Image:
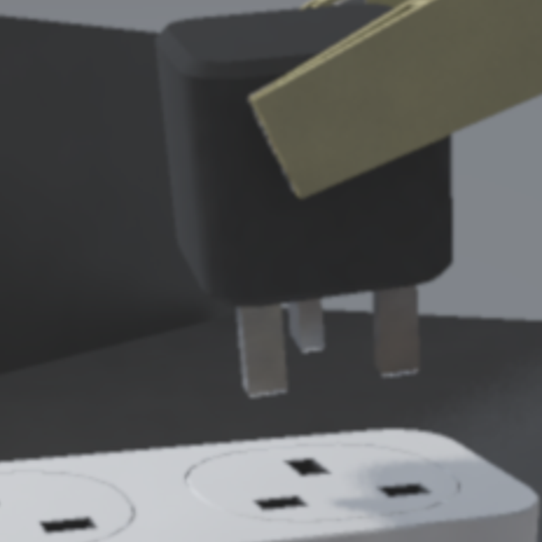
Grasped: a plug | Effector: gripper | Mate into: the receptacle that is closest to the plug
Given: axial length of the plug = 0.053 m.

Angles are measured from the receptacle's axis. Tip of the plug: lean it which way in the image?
Left

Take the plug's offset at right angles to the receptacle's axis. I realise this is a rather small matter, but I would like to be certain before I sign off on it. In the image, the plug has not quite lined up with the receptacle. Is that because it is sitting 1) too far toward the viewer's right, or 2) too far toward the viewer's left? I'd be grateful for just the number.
2

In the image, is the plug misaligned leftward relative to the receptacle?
Yes

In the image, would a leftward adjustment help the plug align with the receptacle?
No

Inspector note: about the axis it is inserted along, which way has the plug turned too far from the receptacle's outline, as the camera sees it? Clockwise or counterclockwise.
clockwise

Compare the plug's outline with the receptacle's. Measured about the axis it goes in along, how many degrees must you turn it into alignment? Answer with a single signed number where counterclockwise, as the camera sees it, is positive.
+7 degrees

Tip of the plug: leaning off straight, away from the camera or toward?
Away

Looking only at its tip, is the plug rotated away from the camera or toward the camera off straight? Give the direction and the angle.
Away from the camera, 10°

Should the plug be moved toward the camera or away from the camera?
toward the camera

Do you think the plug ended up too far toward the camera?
No
